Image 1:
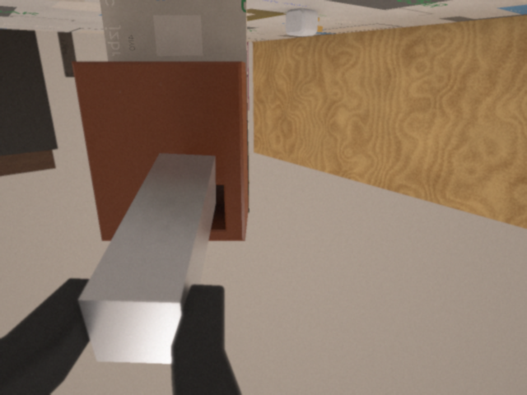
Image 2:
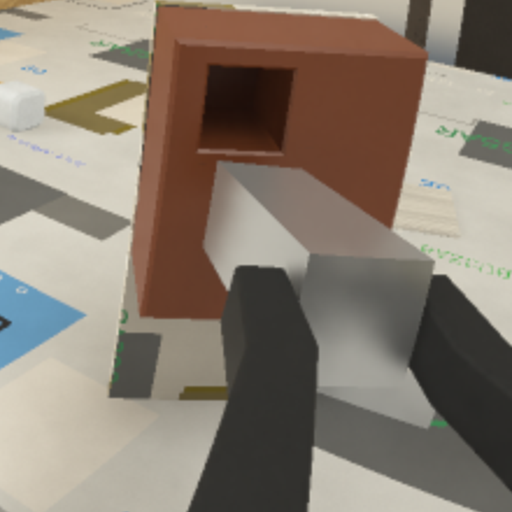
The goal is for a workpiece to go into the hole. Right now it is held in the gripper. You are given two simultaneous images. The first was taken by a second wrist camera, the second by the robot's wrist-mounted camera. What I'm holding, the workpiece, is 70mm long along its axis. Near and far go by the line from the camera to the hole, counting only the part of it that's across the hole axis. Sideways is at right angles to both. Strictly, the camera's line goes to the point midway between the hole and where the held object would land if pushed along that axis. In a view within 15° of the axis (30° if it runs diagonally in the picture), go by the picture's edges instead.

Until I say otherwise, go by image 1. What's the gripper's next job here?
Tilt the workpiece's rear end 7 degrees left and 10 degrees to the near side, pivoting on its tip. Turn it 3 degrees counterclockwise, as seen from its rear end. Move the workpiece 10.0 mm right and 15.4 mm to the far side. Then slide it straight in.

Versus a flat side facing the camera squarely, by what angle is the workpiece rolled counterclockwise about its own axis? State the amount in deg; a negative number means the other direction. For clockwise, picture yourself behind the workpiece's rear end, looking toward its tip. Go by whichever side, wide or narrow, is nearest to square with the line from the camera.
+19
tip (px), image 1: (188, 178)
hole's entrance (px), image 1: (200, 208)
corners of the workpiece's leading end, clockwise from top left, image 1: (159, 153), (215, 155), (215, 202), (164, 200)
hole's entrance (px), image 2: (247, 110)
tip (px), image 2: (253, 208)
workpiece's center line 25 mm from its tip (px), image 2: (281, 238)
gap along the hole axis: 15.6 mm
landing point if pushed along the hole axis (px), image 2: (239, 180)
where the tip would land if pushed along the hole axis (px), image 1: (196, 168)
